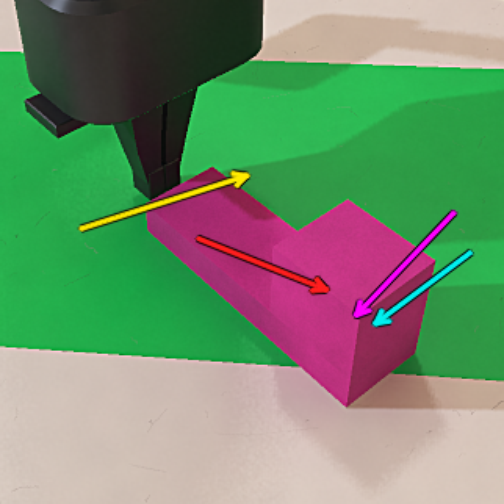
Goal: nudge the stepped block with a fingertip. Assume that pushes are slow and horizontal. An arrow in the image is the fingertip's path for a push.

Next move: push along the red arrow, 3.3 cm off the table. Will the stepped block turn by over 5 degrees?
Yes.
